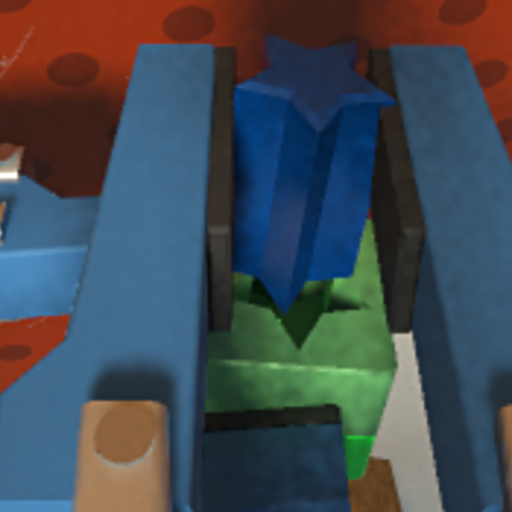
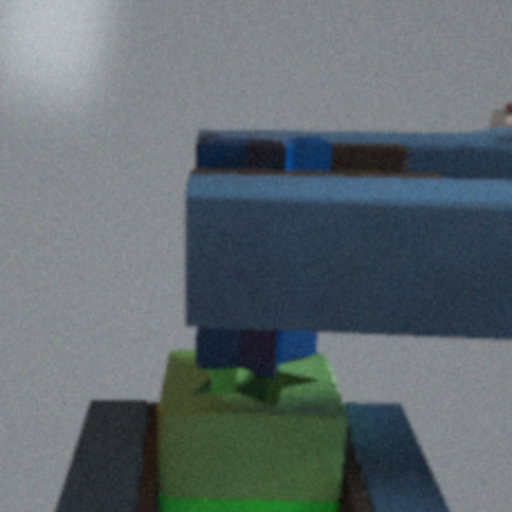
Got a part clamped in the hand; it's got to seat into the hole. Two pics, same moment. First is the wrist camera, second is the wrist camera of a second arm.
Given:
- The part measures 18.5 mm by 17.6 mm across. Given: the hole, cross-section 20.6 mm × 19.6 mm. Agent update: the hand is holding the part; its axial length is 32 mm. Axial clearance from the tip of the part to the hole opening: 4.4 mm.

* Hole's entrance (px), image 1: [295, 281]
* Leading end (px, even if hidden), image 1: [281, 257]
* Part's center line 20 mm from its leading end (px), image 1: [301, 146]
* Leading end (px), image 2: [250, 357]
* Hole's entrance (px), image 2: [249, 378]
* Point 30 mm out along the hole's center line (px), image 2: [257, 178]
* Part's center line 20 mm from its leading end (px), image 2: [255, 222]
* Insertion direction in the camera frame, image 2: [-0.02, 0.94, 0.35]
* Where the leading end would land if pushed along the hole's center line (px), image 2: [249, 385]
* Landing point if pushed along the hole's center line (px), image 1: [277, 279]

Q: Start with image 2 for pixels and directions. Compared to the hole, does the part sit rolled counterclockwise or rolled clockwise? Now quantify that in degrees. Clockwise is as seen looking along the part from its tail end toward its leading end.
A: 0°

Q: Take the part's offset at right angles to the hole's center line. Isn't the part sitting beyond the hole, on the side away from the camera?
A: No
